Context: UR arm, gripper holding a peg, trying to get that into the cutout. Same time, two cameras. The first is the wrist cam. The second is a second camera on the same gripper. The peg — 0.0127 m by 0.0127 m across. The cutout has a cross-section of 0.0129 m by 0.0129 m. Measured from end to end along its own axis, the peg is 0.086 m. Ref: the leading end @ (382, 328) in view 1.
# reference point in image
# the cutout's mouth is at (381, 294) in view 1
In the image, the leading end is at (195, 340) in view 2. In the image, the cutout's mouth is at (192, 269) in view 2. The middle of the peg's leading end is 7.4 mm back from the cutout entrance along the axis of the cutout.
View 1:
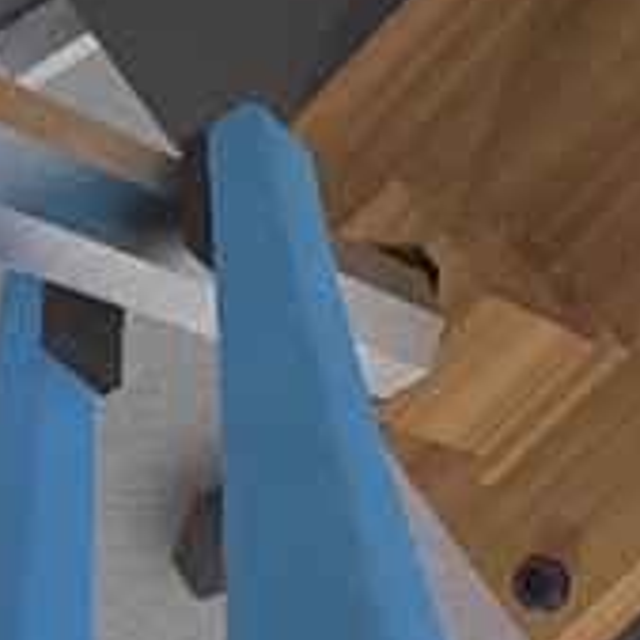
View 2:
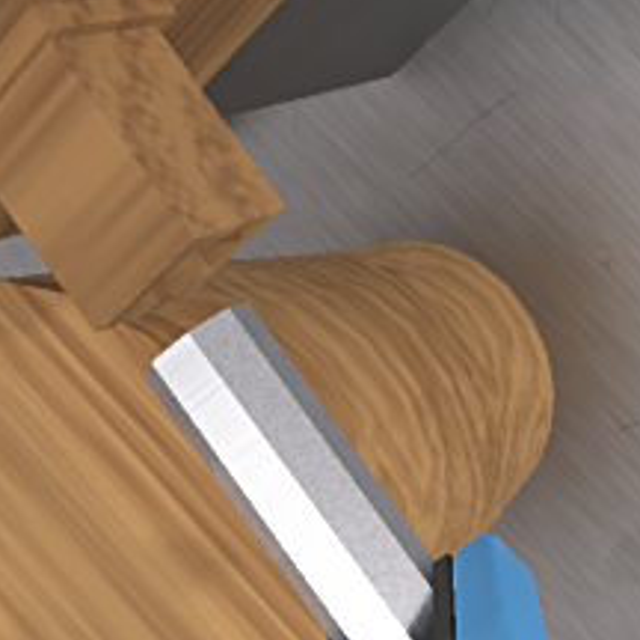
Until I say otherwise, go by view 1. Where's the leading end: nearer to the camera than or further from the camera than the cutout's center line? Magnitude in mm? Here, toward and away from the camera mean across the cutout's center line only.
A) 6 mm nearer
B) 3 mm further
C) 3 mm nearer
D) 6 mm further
A
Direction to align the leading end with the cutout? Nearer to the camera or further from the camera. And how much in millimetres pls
further, 6 mm
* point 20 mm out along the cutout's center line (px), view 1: (277, 249)
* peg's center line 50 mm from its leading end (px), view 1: (69, 200)
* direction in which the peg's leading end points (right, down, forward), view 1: [0.58, 0.32, 0.75]
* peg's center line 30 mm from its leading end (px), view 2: (361, 569)
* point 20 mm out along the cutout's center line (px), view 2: (299, 417)
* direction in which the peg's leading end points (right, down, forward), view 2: [-0.59, -0.81, 0.00]
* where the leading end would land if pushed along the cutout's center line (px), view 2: (154, 283)
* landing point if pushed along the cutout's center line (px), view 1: (418, 343)
